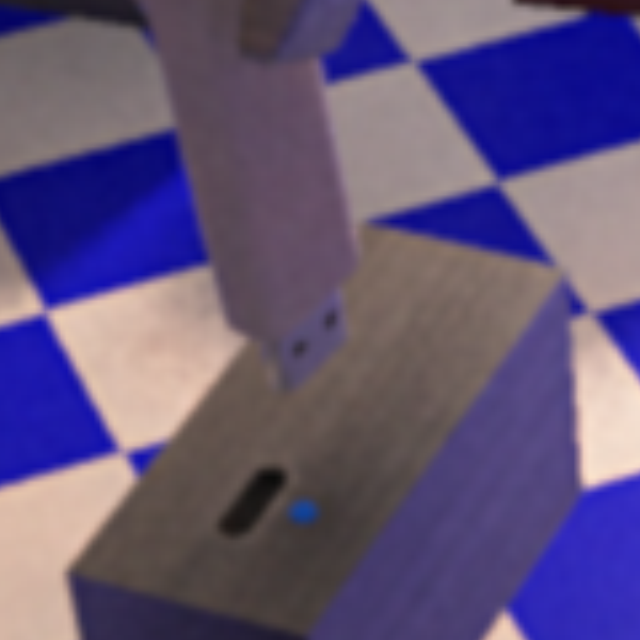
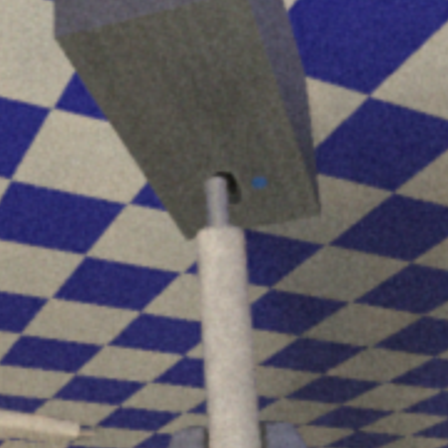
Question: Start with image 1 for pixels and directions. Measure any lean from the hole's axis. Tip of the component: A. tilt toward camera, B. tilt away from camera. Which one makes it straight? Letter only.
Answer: A
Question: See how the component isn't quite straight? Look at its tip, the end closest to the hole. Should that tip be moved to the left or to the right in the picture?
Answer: Left
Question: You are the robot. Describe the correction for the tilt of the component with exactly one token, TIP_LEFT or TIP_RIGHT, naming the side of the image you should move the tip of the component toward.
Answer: TIP_LEFT
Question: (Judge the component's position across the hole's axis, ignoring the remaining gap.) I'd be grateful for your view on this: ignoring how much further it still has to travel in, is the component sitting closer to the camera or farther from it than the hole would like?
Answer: farther
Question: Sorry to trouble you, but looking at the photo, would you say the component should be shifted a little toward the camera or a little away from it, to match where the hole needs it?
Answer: toward
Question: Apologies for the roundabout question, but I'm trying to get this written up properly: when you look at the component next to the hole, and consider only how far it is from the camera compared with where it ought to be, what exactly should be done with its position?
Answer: Move it closer to the camera
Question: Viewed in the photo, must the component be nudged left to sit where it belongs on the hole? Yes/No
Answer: Yes
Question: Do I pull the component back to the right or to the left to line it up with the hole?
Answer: left
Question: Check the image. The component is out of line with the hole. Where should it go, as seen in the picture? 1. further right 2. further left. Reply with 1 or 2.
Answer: 2
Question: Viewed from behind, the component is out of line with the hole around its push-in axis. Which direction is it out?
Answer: Clockwise
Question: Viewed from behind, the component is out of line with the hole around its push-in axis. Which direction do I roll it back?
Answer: Counterclockwise
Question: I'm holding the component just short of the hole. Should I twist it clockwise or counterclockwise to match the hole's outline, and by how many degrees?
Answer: Counterclockwise, 13 degrees.
